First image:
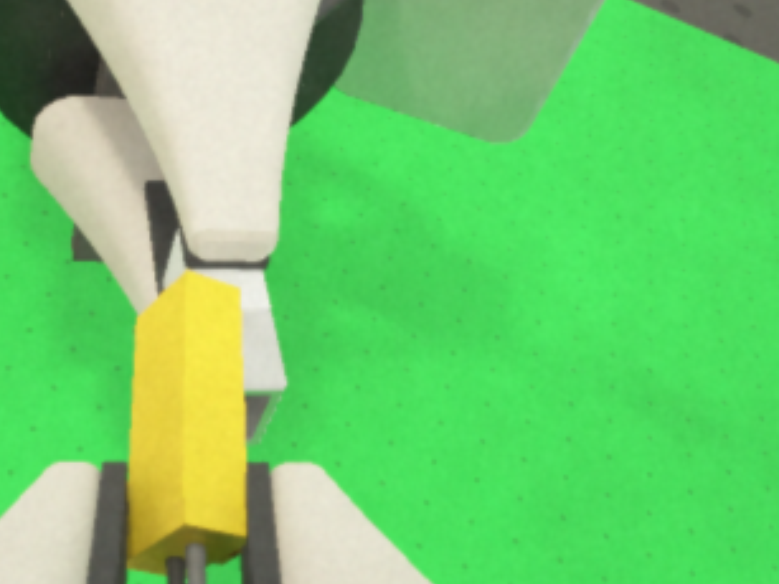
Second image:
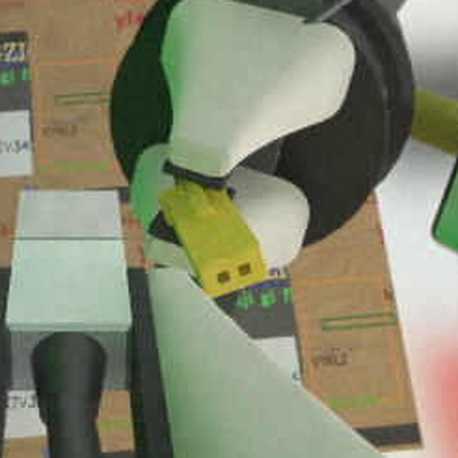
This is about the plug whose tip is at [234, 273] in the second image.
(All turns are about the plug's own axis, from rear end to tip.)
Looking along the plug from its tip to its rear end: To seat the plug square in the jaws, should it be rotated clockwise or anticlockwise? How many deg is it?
Clockwise, 29°
